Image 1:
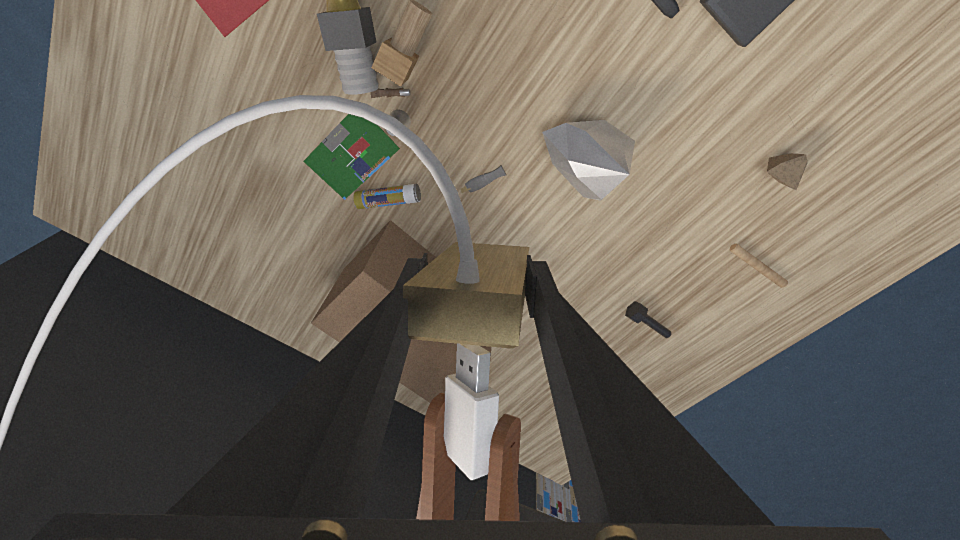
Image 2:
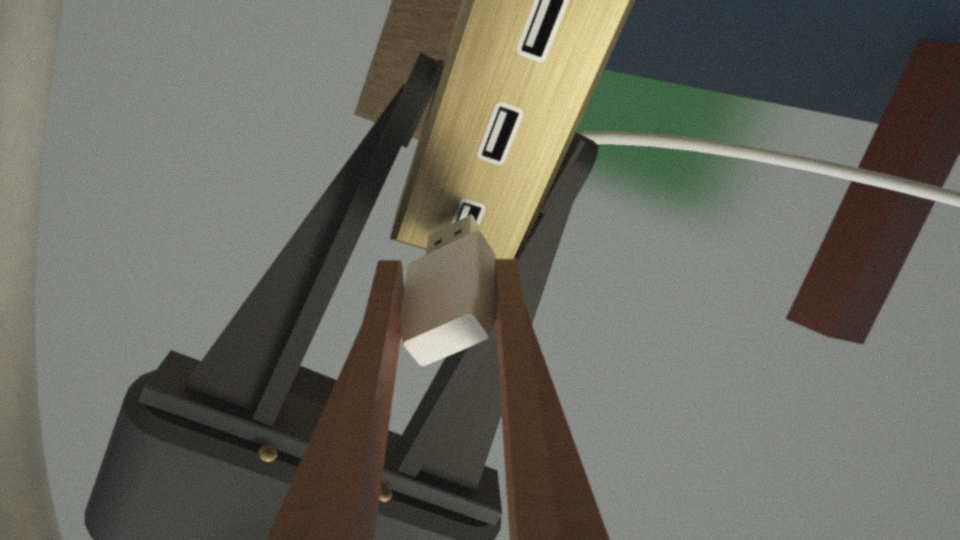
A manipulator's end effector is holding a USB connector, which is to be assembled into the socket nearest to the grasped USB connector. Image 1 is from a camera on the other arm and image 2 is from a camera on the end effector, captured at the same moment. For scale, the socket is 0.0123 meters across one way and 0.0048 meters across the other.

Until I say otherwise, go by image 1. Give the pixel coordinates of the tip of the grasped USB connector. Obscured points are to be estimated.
(473, 346)
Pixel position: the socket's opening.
(465, 332)
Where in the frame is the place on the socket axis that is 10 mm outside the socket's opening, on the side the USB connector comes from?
(464, 363)
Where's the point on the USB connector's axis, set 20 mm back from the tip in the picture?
(470, 408)
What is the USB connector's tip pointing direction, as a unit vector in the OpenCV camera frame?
[0.05, -0.98, -0.20]
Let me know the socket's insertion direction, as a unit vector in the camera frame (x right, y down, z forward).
[0.04, -0.97, -0.22]
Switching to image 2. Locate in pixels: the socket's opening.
(464, 225)
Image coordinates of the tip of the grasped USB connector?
(454, 231)
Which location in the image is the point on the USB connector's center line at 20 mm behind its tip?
(450, 281)
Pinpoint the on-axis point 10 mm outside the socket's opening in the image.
(463, 247)
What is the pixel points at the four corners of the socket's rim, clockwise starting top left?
(463, 201), (482, 207), (465, 249), (447, 243)
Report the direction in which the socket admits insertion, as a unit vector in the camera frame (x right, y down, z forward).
[0.01, -0.55, 0.84]
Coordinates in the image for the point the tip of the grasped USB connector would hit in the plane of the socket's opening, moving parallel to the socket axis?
(454, 223)
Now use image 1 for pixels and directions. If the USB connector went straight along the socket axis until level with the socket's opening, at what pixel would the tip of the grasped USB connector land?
(473, 333)
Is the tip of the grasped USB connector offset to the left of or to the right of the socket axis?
right
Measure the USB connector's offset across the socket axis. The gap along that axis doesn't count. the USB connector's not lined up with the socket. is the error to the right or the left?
to the right
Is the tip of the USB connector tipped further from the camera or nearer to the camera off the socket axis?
further
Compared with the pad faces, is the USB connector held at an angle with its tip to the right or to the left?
left
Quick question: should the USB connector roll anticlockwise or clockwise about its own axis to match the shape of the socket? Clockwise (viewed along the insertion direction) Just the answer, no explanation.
anticlockwise
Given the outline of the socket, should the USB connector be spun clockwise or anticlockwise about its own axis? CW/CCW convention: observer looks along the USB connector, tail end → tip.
anticlockwise
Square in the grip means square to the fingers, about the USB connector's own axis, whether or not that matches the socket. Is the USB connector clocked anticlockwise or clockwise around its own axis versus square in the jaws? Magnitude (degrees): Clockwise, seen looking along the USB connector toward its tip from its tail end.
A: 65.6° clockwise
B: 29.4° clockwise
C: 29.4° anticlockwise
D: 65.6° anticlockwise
C
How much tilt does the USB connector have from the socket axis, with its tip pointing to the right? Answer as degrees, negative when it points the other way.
0.2
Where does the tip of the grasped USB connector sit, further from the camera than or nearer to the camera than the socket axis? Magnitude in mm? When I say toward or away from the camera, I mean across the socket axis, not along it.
0.4 mm nearer
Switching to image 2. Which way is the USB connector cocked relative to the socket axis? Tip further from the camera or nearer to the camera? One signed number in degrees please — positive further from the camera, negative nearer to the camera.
-1.6
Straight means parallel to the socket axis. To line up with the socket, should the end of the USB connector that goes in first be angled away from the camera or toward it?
away
